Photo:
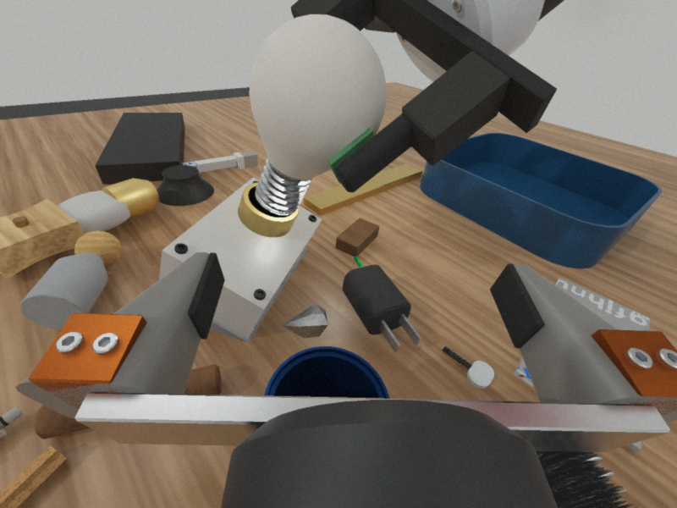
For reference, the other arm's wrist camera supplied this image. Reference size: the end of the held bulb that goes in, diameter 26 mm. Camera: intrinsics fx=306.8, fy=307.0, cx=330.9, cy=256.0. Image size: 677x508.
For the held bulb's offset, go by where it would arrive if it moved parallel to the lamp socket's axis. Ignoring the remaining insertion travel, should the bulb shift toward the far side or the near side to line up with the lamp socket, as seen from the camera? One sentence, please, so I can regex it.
It should shift toward the near side.
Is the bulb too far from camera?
Yes
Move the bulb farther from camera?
No
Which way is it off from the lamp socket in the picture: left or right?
Right
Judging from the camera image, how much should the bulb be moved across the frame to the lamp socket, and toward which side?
2.1 mm toward the left
